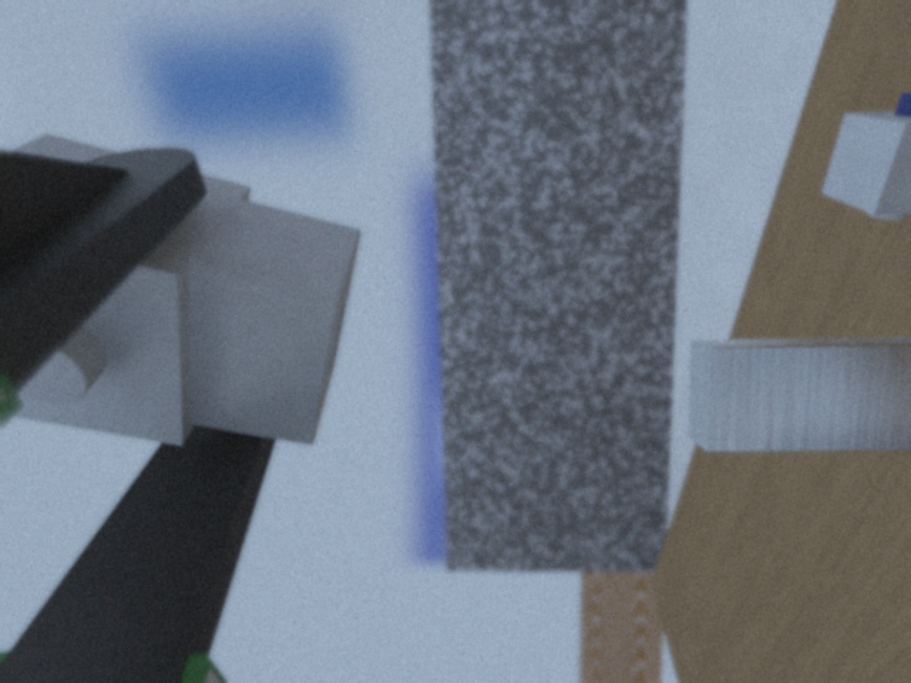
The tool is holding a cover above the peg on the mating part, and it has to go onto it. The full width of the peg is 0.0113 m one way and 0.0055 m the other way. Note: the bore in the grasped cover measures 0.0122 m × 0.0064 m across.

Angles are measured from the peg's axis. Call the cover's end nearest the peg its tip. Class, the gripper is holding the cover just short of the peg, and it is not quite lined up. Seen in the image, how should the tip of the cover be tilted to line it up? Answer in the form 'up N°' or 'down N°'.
up 13°

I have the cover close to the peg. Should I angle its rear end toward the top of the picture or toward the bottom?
Bottom

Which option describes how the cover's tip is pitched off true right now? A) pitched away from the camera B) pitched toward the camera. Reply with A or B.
A

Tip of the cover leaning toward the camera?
No

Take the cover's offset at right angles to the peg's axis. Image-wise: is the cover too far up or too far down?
Too far up

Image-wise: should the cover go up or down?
Down

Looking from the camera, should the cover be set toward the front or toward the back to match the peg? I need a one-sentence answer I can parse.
It should be set toward the front.

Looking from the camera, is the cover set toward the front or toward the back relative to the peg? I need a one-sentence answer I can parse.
It is set toward the back.

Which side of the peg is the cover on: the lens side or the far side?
the far side
